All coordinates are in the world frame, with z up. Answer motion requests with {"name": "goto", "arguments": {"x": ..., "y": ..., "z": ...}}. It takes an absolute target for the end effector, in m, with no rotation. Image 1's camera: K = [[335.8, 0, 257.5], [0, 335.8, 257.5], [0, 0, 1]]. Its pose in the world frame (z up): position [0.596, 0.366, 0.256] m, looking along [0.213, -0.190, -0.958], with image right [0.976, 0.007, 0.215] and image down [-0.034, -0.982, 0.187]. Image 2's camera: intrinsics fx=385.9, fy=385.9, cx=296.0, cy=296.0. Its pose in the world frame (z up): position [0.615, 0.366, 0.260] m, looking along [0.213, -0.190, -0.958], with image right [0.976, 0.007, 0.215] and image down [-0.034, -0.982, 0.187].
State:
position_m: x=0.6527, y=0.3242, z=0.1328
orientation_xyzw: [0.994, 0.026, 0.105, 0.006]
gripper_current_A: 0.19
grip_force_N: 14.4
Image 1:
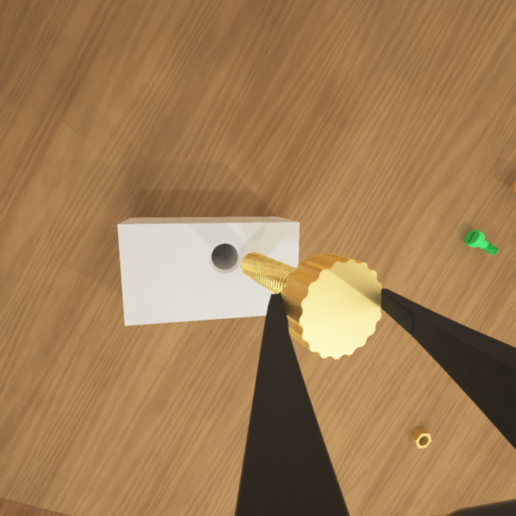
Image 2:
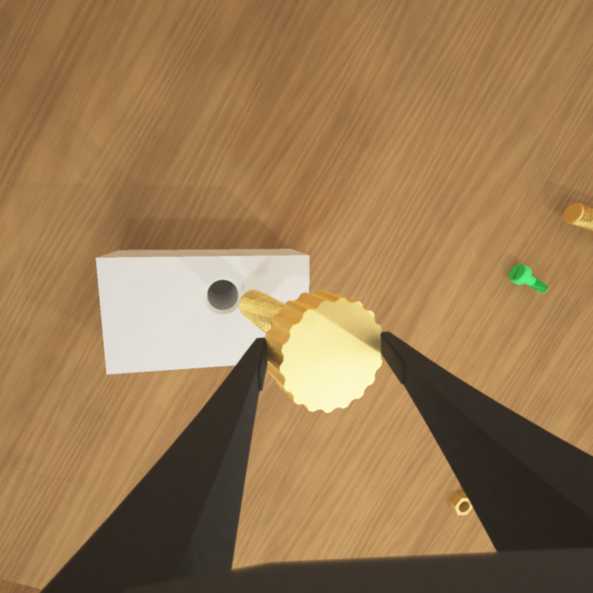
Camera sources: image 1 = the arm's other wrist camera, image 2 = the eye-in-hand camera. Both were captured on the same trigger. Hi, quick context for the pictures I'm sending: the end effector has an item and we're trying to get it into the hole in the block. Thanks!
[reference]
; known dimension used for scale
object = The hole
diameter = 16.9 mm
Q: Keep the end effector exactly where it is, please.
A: {"name": "goto", "arguments": {"x": 0.6527, "y": 0.3242, "z": 0.1328}}
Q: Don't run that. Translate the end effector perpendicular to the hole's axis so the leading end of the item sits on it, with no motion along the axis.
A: {"name": "goto", "arguments": {"x": 0.6380, "y": 0.3267, "z": 0.1328}}
